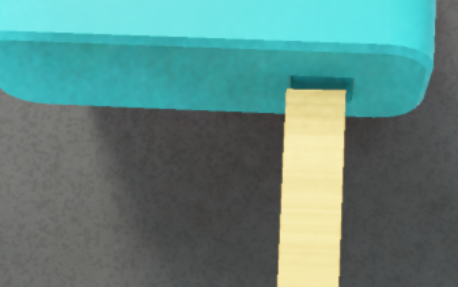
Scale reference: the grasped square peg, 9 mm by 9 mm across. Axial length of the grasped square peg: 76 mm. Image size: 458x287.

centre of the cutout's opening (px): [321, 89]
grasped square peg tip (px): [315, 99]
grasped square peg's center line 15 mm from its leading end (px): [311, 192]
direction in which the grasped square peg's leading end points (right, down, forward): [0.05, -0.99, 0.12]
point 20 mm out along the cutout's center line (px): [314, 209]
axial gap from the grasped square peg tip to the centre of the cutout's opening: 3.4 mm
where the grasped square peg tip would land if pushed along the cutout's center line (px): [316, 79]

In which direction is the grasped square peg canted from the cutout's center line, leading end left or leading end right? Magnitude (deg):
1.0° left

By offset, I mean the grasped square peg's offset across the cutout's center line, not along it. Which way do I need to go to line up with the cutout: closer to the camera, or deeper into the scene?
Deeper into the scene.

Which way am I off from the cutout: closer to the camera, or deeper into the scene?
Closer to the camera.

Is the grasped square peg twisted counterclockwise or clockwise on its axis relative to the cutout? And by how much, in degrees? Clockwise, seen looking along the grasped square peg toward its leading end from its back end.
0.0°

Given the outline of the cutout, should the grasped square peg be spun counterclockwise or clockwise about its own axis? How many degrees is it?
0.0°

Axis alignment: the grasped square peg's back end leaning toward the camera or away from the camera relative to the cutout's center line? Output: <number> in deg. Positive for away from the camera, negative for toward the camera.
2.2

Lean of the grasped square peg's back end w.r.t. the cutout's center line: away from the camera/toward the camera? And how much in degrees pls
2.2° away
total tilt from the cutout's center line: 2.4°
